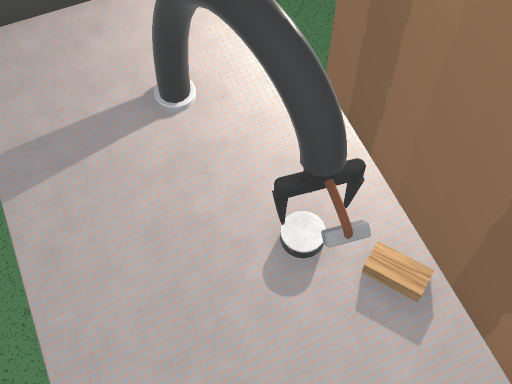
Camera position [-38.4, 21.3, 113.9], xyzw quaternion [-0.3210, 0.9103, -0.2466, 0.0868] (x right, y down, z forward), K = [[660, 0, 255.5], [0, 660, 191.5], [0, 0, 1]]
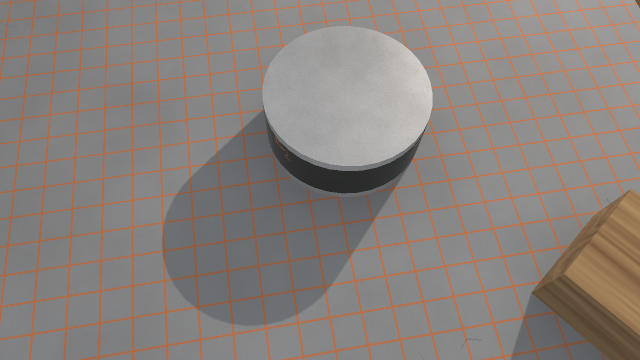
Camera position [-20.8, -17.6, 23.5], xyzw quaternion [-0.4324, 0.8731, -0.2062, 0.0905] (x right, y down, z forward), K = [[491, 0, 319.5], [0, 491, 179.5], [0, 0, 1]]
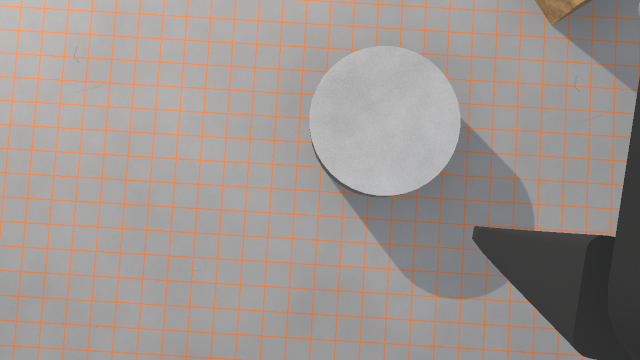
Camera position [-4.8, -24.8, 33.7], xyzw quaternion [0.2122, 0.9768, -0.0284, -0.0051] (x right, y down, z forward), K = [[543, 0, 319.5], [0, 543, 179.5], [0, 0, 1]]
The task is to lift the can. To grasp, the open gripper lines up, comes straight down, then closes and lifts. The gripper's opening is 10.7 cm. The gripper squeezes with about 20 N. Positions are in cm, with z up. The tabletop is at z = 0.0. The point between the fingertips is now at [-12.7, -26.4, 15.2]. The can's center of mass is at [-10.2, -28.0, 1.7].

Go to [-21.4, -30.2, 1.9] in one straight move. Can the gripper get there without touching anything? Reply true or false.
false
